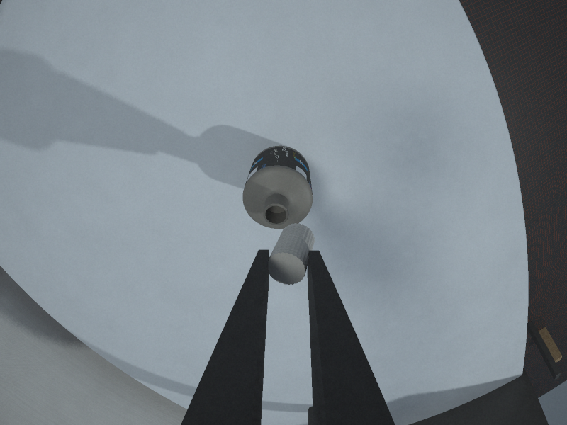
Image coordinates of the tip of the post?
(275, 214)
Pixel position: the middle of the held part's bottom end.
(297, 238)
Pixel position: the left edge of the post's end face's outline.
(263, 214)
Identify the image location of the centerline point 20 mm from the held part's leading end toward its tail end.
(290, 256)
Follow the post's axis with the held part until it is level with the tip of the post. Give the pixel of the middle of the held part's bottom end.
(297, 228)
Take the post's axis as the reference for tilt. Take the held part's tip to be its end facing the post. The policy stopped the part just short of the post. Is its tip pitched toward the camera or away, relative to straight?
Its tip is pitched away from the camera.
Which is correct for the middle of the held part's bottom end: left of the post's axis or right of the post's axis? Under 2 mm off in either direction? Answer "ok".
right
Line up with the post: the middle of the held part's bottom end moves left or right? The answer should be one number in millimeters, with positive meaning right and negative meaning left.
-13.6
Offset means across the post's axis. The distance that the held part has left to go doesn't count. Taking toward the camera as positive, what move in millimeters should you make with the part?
9.2 mm
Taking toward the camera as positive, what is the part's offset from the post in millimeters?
-9.2 mm
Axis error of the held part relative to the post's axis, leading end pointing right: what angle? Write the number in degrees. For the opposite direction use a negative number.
12
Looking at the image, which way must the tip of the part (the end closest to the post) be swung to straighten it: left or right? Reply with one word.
left
